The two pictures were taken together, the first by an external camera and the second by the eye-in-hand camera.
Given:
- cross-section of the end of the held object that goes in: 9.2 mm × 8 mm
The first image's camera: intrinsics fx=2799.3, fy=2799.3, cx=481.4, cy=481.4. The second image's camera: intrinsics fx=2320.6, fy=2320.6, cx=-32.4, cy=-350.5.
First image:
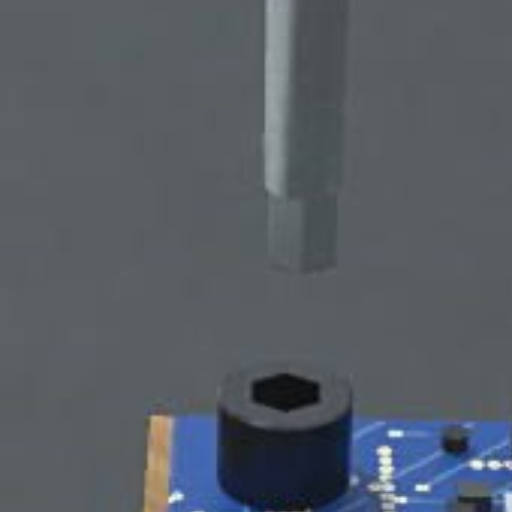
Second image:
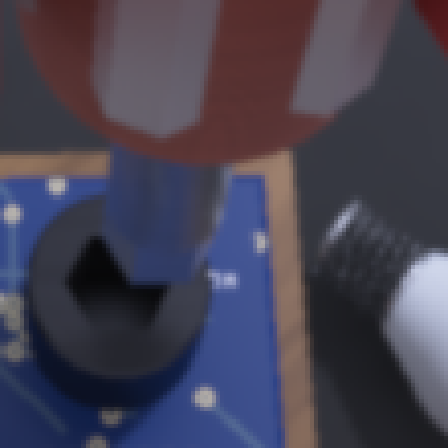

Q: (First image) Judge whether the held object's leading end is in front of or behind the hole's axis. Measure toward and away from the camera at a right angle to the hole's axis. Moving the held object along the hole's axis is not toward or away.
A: behind
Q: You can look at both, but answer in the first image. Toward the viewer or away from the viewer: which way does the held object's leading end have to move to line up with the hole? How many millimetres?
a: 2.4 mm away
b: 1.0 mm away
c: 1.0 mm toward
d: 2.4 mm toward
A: d
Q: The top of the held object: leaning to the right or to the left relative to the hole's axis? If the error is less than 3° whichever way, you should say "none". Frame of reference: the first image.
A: none
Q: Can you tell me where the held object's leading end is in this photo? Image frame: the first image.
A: [301, 258]
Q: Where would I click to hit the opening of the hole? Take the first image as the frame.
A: [285, 392]
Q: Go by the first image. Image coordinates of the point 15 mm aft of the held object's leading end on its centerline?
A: [304, 143]
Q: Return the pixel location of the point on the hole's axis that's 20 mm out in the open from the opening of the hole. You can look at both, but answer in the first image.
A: [289, 243]
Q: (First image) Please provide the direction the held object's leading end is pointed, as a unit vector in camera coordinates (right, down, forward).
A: [-0.06, 0.84, 0.53]
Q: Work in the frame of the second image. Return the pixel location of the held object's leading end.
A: [158, 237]
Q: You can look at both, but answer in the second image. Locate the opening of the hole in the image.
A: [118, 281]
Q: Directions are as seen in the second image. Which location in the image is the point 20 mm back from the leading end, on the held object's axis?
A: [172, 150]
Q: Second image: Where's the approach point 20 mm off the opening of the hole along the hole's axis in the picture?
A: [130, 206]
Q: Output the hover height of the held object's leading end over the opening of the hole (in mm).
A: 16.9
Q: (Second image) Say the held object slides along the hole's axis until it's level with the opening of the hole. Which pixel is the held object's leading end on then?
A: [146, 298]
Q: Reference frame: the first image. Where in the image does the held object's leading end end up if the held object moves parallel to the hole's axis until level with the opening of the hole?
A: [297, 382]
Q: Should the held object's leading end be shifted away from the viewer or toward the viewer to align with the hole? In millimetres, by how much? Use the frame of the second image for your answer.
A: 0.9 mm away
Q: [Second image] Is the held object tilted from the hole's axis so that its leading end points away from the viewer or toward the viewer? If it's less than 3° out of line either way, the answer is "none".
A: none
